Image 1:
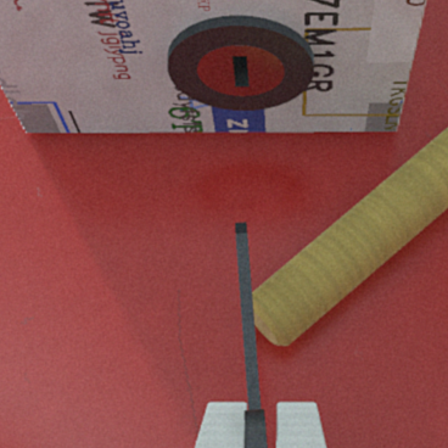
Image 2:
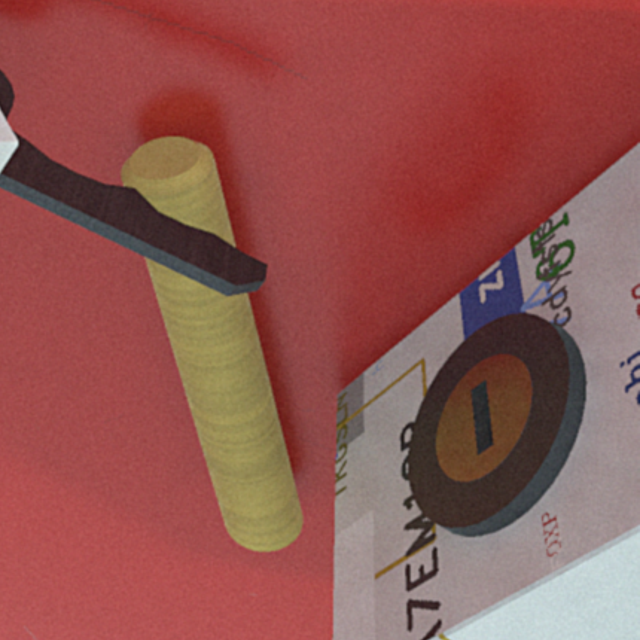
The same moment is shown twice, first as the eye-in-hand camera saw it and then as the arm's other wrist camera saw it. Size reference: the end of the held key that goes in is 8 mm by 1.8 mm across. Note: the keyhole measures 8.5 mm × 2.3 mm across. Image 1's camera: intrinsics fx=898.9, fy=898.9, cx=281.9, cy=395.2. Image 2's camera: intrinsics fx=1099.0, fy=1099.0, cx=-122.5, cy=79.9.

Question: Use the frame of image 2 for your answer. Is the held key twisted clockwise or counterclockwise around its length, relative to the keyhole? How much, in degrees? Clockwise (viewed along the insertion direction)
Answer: 0°
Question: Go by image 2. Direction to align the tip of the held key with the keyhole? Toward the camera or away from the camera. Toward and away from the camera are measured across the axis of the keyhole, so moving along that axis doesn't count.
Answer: toward
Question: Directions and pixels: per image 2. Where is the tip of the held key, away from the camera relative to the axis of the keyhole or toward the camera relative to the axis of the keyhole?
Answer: away
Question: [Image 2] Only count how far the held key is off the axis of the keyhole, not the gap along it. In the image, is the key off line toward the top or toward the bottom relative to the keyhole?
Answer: Toward the top
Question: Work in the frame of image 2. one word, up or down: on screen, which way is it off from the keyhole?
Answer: up
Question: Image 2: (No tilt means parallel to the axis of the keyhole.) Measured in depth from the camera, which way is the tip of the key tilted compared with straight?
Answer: Toward the camera
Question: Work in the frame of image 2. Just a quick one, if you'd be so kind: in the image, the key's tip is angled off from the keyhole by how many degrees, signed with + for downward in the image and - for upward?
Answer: -3°
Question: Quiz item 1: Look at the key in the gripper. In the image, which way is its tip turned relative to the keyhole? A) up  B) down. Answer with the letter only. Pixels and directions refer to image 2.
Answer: A
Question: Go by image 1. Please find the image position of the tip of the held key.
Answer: (241, 225)
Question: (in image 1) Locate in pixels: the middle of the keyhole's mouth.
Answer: (240, 71)
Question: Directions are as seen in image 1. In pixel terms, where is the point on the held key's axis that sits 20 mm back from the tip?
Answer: (250, 347)
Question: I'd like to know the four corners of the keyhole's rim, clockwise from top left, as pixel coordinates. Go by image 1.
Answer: (232, 55), (247, 55), (249, 86), (235, 86)
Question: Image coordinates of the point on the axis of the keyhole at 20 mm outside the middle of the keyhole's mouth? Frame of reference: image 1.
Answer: (239, 186)
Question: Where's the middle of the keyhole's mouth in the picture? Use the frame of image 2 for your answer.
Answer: (482, 416)
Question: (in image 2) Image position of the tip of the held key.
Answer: (262, 277)
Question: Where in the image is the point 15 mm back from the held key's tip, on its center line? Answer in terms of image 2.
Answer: (130, 214)
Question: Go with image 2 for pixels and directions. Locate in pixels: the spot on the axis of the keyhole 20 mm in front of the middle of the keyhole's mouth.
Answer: (305, 322)
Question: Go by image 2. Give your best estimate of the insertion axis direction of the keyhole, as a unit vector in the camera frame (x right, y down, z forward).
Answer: [0.88, 0.47, -0.04]
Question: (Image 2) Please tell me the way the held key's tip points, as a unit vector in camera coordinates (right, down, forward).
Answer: [0.90, 0.42, -0.11]
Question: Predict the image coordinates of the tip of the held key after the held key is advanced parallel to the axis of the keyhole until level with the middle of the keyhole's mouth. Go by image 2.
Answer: (478, 393)
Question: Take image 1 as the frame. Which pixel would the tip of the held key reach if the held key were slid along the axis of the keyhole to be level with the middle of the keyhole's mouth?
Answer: (242, 82)
